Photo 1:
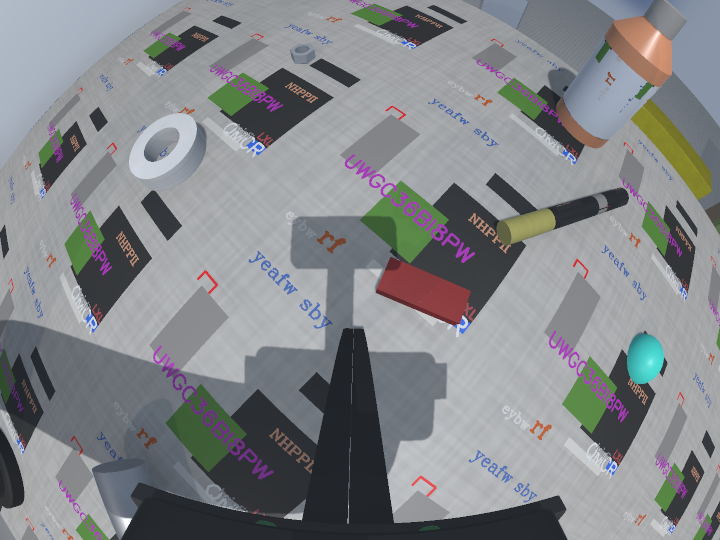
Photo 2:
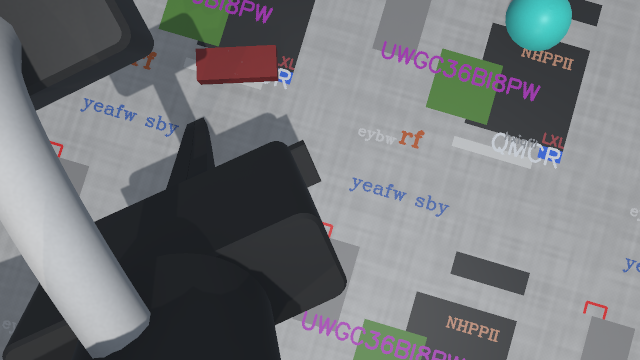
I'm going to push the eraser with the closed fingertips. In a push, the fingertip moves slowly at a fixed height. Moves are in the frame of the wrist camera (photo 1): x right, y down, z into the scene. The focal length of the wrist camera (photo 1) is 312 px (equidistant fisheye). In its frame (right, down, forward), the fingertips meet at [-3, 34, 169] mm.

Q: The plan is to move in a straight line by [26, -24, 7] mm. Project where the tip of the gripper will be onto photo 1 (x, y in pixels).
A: [400, 287]

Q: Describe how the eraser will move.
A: It slides, and turns clockwise by about 20° (seen from above).
